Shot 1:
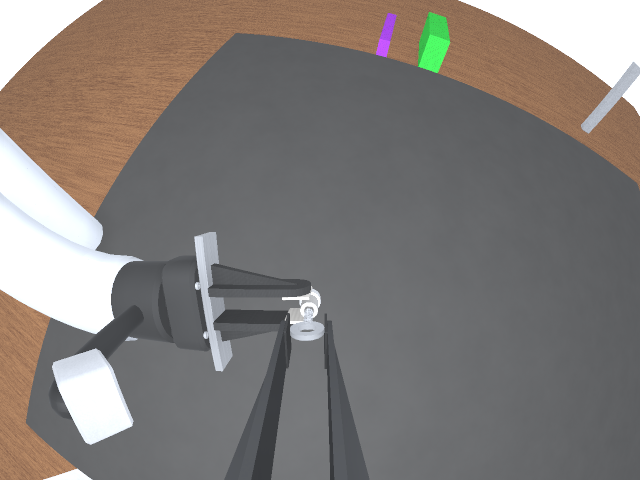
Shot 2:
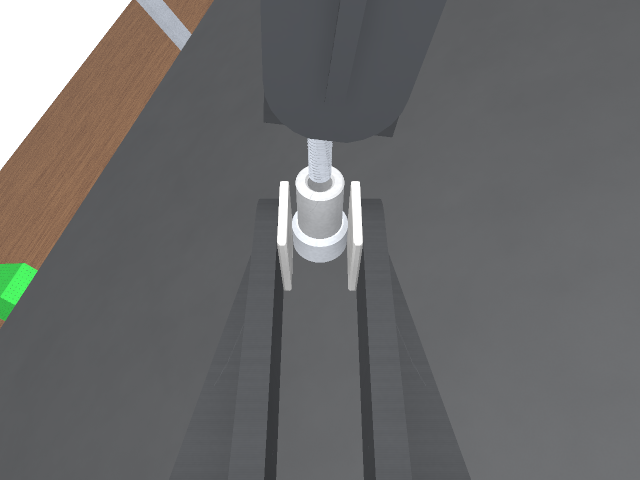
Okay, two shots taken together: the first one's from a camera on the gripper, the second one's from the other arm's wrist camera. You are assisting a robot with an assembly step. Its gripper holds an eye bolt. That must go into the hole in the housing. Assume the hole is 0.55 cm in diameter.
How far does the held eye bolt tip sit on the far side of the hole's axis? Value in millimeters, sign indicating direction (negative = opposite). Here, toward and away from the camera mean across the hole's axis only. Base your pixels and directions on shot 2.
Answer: 0.0
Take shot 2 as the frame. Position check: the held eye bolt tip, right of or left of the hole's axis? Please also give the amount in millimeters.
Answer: 0.0 mm
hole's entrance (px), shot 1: (308, 310)
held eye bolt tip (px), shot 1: (308, 312)
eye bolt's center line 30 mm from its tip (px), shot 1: (306, 334)
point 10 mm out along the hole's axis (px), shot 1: (308, 317)
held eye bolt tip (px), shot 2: (320, 174)
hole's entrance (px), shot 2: (320, 180)
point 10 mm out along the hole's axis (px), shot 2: (319, 148)
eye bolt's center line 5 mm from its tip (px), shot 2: (320, 158)
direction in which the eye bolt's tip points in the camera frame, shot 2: [0.00, 0.56, 0.83]
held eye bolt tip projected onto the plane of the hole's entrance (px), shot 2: (320, 180)
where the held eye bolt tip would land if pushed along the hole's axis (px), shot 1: (308, 310)
